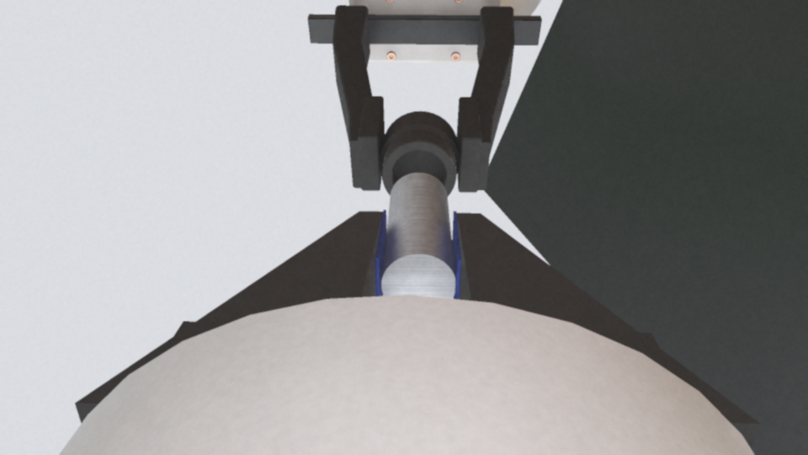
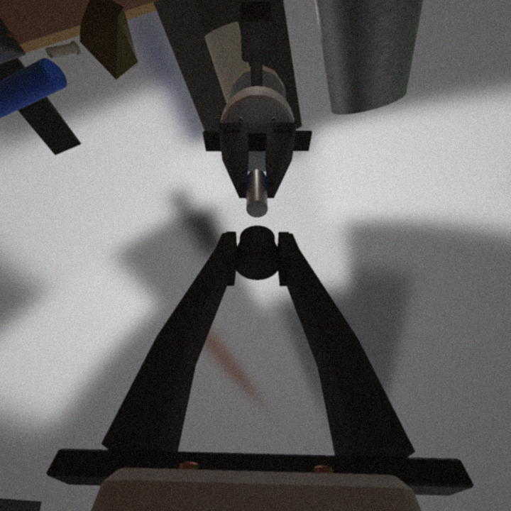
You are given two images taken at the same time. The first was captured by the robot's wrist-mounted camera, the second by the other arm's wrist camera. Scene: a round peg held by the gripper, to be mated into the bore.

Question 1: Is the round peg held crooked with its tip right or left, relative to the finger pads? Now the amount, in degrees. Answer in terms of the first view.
1° left

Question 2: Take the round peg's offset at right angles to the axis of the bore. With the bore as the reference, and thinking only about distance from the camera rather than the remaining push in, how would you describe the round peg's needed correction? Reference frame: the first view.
Further from the camera

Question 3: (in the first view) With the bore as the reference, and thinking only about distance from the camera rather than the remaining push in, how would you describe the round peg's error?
Closer to the camera than the target

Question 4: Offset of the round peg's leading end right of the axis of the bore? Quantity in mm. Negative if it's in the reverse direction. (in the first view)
0.2
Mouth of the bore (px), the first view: [419, 176]
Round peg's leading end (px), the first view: [418, 199]
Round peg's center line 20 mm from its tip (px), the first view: [418, 231]
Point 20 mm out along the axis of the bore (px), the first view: [418, 202]
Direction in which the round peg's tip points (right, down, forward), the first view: [0.02, -0.48, 0.88]
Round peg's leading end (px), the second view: [257, 209]
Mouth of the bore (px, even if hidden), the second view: [257, 238]
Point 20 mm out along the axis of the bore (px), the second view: [257, 220]
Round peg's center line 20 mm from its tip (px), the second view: [256, 194]
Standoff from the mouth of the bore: 27.6 mm
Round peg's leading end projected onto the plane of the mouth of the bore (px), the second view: [256, 233]
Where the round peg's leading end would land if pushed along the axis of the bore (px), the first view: [420, 162]

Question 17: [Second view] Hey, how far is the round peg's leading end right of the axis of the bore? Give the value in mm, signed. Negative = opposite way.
-0.3
